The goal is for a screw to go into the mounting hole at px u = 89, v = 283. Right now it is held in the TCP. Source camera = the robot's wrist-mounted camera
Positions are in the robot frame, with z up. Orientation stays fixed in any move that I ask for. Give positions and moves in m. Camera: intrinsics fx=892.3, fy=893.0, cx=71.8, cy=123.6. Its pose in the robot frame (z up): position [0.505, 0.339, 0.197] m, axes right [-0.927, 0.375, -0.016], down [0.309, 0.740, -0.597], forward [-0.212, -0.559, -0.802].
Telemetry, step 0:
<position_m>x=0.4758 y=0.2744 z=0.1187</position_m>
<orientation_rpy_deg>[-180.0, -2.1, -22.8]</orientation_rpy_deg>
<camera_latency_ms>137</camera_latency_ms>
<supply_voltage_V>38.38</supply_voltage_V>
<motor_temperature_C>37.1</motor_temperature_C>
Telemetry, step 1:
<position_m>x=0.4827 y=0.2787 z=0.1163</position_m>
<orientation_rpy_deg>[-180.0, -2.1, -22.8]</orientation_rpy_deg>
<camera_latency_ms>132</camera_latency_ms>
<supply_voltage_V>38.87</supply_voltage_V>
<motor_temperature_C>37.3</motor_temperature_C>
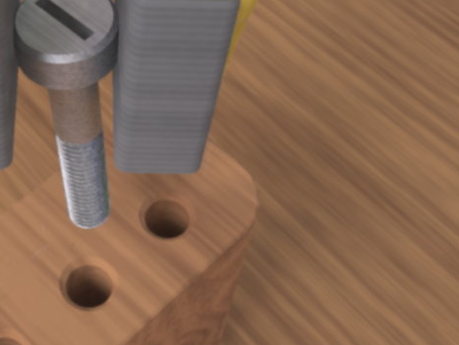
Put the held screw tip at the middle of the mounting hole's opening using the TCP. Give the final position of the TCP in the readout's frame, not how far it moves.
x=0.4851 y=0.2843 z=0.1065

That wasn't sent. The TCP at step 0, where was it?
x=0.4758 y=0.2744 z=0.1187

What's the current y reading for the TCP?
0.2787

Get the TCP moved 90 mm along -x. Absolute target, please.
x=0.3927 y=0.2787 z=0.1163

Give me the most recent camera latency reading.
132 ms
